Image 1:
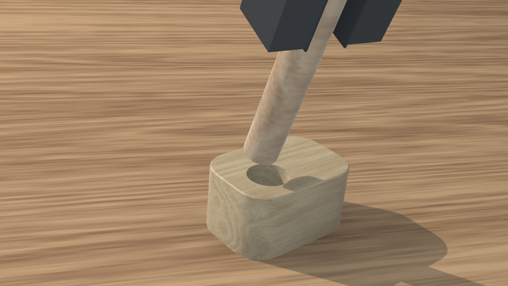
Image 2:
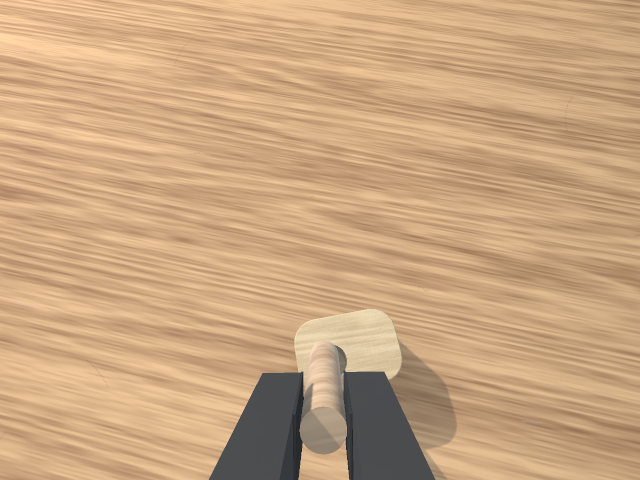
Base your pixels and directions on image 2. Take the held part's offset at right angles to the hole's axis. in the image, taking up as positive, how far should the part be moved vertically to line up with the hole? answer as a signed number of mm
-2 mm
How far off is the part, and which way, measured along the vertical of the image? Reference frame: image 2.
2 mm toward the top
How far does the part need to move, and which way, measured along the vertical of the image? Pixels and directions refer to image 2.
2 mm toward the bottom
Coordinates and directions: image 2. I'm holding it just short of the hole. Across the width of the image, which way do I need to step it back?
To the right.
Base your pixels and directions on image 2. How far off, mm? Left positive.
3 mm
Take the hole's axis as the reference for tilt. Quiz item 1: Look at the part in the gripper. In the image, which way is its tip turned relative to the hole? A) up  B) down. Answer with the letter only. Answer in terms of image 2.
A
